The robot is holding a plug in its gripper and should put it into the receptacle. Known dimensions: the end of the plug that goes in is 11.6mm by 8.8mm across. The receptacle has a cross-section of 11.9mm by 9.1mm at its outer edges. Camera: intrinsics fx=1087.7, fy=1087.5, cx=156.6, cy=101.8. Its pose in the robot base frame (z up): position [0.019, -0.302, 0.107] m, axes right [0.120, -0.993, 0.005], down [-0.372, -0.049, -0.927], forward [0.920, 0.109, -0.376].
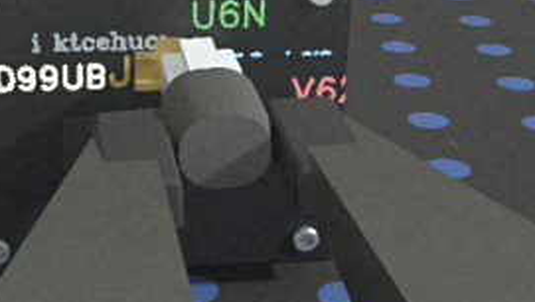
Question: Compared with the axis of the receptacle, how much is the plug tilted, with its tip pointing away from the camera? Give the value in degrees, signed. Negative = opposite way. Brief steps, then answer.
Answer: If it were straight, the plug would be seen about 22° from end-on
It's seen about 22° from end-on
Its rear end leans 22 - 22 = 0°
Answer: 0
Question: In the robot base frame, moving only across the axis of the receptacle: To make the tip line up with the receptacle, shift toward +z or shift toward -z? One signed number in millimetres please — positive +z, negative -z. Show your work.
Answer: Move to the right ≈ -3.9 mm, along [0.20, -0.93, 0.31]
Move further from the camera ≈ -0.6 mm, along [0.06, -0.30, -0.95]
z: -3.9 × 0.31 + -0.6 × -0.95 = -0.6 mm
Answer: -0.6
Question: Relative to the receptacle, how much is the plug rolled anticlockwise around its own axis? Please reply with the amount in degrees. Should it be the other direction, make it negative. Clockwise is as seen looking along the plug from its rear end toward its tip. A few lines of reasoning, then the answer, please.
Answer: Across its tip, its midline runs from (160, 72) to (231, 67)
Matched to the receptacle, that would run from (160, 71) to (231, 69)
So it's rolled about 3° anticlockwise
Answer: 3
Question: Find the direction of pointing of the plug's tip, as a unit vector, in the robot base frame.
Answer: [0.98, 0.21, 0.00]
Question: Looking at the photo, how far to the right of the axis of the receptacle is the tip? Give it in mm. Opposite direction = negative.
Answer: 3.9
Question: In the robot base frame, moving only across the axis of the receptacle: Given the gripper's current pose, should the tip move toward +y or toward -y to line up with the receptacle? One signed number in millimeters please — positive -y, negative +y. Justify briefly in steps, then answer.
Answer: Move to the right ≈ -3.9 mm, along [0.20, -0.93, 0.31]
Move further from the camera ≈ -0.6 mm, along [0.06, -0.30, -0.95]
y: -3.9 × -0.93 + -0.6 × -0.3 = 3.8 mm
Answer: -3.8
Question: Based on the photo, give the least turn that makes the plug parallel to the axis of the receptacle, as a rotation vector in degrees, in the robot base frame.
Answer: [0, 0, 0]
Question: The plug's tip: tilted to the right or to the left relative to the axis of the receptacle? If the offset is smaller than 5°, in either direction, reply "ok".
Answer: ok
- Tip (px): (196, 70)
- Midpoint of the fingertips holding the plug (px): (214, 125)
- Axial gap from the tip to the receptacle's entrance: 1.9 mm
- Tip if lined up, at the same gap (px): (172, 74)
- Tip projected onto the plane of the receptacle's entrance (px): (194, 66)
